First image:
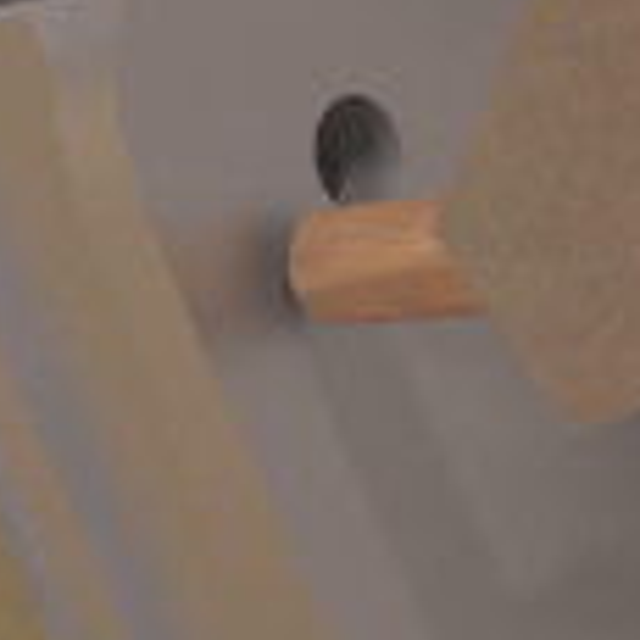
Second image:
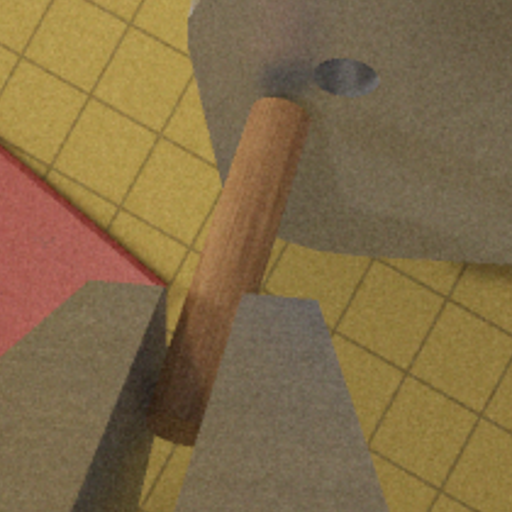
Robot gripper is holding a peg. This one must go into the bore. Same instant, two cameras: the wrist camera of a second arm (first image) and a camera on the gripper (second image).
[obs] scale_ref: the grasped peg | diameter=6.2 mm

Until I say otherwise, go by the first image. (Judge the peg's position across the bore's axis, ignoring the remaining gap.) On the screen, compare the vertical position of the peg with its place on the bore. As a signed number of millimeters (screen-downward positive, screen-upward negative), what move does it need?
-5.5 mm

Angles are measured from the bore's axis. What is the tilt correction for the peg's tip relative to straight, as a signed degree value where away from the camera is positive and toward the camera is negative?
-8°

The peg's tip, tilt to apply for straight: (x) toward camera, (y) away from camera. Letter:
x

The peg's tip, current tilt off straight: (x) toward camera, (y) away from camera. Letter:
y

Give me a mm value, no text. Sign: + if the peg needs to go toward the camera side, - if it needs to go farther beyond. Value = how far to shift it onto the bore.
-5.0

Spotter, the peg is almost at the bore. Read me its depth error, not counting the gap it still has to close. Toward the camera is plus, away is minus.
+5.0 mm

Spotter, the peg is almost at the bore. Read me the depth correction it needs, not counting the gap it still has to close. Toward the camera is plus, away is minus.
-5.0 mm
